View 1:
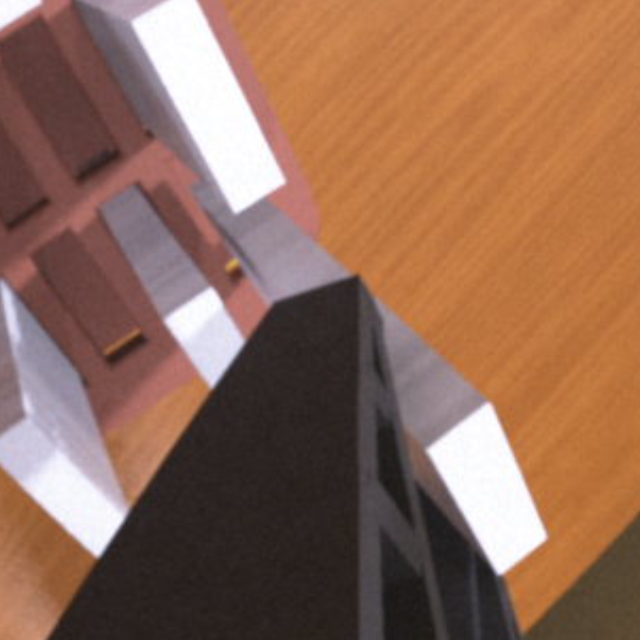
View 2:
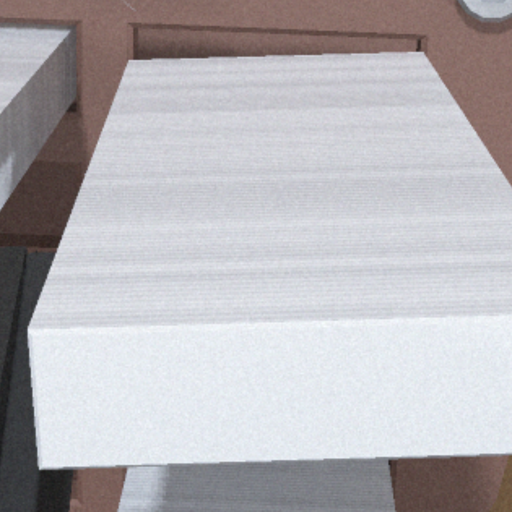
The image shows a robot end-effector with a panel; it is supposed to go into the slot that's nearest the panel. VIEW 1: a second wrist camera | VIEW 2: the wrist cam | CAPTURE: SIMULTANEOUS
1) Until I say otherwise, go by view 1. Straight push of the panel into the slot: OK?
No. Twist the panel 4 degrees clockwise, as seen from its tail end. Then guide it straight in.
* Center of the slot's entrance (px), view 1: (222, 214)
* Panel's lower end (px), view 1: (243, 233)
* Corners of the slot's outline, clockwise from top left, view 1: (165, 164), (208, 138), (273, 259), (235, 284)
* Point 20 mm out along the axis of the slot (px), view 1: (268, 262)
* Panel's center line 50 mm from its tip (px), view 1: (424, 425)
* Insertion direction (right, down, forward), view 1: [-0.47, -0.53, 0.71]
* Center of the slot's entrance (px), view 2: (275, 78)
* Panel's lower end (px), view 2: (276, 95)
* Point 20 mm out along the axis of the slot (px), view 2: (273, 130)
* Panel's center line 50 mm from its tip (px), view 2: (301, 299)
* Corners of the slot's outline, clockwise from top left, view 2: (133, 28), (421, 40), (415, 127), (132, 116)
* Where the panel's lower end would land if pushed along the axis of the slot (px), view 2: (277, 74)
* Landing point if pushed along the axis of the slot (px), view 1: (224, 213)
